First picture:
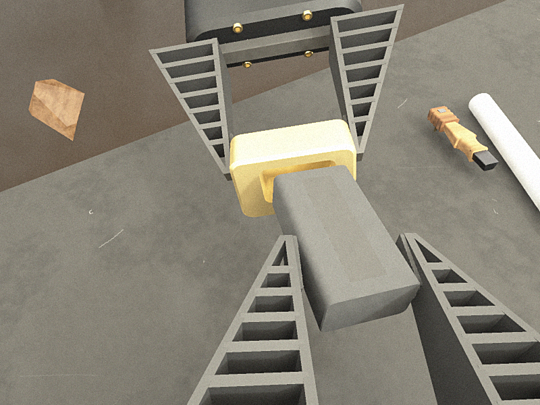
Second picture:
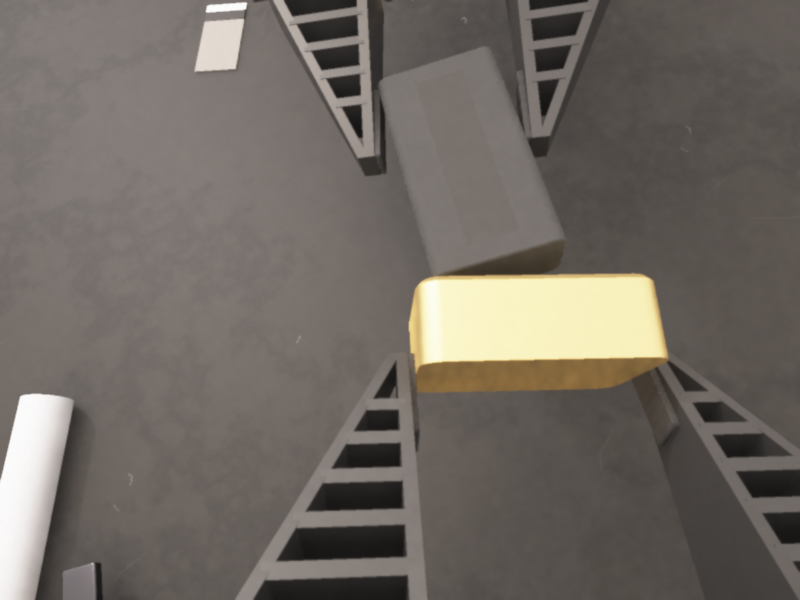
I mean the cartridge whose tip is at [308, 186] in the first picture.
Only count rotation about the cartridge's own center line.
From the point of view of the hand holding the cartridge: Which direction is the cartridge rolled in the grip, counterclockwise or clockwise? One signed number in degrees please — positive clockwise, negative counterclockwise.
0
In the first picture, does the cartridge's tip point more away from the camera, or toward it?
away
